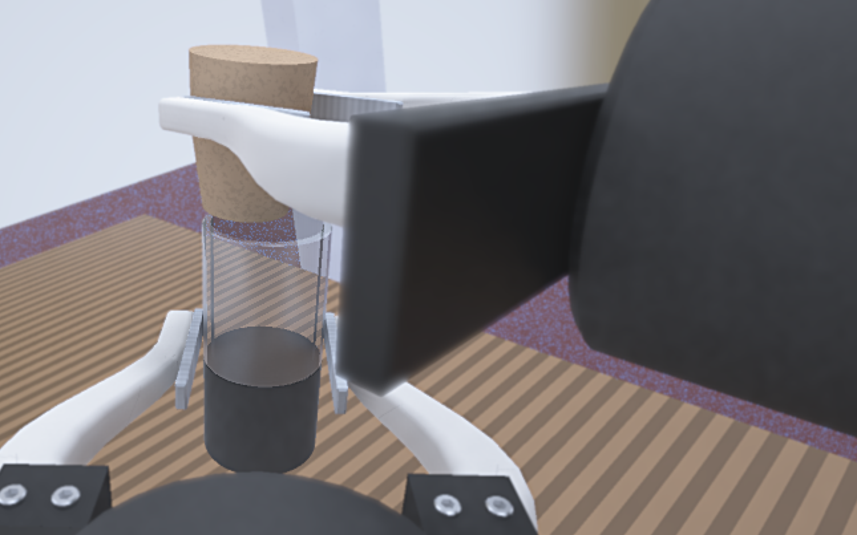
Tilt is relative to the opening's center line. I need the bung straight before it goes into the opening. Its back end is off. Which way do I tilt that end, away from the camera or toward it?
Away from the camera.
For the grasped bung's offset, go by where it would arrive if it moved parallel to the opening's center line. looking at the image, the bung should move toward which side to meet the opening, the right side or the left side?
the right side
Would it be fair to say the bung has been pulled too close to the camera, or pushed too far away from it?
pushed
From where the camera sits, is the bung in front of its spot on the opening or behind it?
behind
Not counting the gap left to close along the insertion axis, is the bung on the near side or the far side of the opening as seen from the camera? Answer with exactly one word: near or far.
far
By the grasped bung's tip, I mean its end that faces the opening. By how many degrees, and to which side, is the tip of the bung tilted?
2° to the left
